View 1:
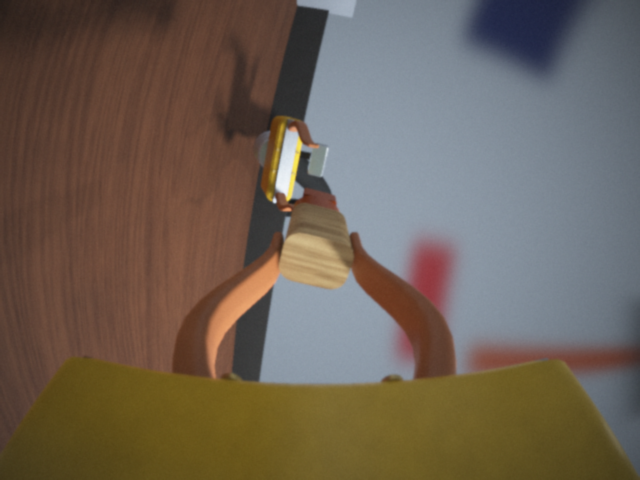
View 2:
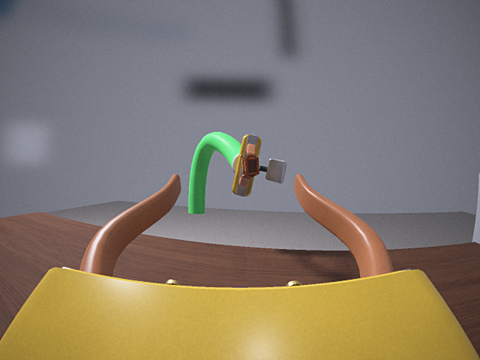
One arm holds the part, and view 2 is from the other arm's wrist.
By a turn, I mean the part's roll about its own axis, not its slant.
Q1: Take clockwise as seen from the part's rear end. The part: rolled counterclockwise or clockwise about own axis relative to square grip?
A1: Clockwise
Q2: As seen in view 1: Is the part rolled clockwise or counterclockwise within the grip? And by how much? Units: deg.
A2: Clockwise, 15 degrees
